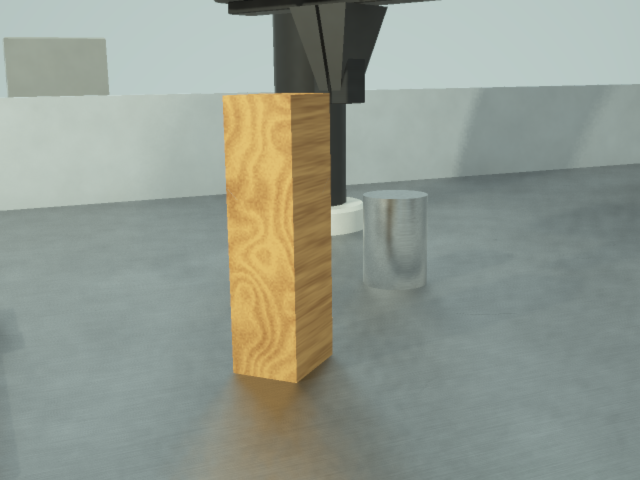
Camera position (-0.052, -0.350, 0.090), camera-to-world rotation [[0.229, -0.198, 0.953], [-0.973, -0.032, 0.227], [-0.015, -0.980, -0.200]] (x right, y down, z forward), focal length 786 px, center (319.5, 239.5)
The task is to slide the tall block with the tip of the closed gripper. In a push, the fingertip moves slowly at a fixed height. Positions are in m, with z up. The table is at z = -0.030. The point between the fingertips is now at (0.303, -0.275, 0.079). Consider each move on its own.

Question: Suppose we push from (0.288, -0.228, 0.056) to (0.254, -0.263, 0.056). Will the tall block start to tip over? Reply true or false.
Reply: true

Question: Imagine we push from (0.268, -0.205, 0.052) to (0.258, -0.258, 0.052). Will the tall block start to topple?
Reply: Yes

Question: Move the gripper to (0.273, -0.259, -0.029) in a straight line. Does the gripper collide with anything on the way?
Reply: Yes
